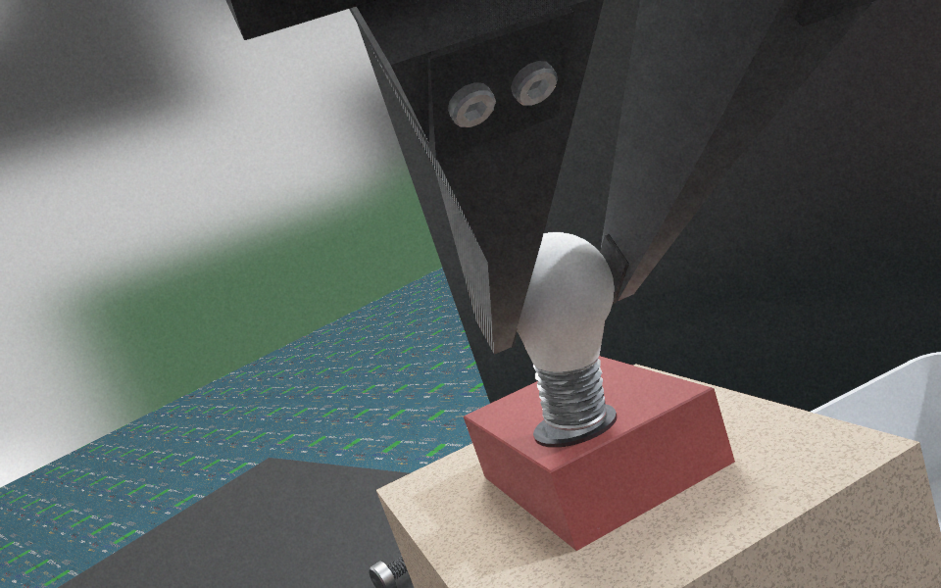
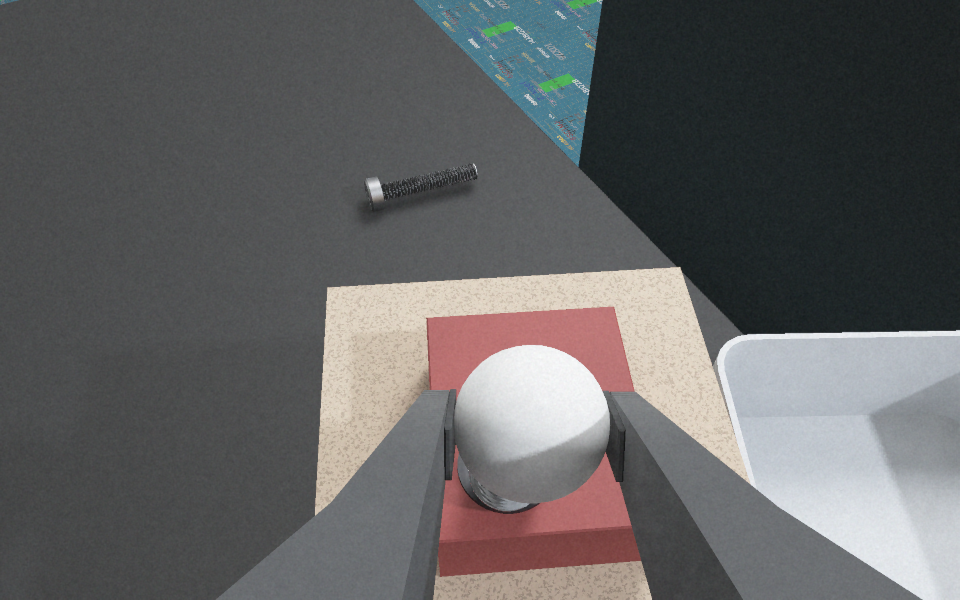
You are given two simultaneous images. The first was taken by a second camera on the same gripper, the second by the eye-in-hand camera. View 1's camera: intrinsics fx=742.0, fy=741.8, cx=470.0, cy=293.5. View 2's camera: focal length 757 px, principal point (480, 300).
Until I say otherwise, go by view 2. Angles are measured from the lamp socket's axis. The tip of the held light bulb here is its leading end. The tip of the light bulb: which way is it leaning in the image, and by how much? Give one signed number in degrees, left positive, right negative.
6.3°
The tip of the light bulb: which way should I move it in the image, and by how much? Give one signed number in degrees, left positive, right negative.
-6.3°
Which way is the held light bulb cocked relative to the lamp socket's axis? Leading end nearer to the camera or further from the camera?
further
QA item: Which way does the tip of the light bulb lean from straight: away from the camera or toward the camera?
The tip leans 9.9° away from the camera.
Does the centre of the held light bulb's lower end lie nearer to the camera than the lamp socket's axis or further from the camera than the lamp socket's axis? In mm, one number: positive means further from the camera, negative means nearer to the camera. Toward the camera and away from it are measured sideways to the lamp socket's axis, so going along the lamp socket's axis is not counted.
-4
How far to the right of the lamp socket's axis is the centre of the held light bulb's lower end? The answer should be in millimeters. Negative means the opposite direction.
0
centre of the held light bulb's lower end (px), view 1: (574, 414)
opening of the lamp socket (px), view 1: (574, 422)
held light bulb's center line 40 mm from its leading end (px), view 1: (552, 270)
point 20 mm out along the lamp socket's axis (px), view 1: (551, 354)
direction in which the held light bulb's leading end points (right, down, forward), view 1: [0.18, 0.93, 0.33]
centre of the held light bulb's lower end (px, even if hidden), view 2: (505, 474)
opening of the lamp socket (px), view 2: (507, 463)
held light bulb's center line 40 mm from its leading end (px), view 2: (535, 413)
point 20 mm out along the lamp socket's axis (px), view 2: (510, 420)
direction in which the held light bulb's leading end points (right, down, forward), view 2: [-0.10, 0.47, 0.88]
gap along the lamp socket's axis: 4 mm
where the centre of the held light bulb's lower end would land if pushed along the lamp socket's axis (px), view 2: (505, 481)
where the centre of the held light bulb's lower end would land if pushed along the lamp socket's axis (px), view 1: (578, 427)
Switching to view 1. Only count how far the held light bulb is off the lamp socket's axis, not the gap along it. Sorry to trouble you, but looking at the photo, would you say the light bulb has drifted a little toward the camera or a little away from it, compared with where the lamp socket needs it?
toward
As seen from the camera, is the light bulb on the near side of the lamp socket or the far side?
near
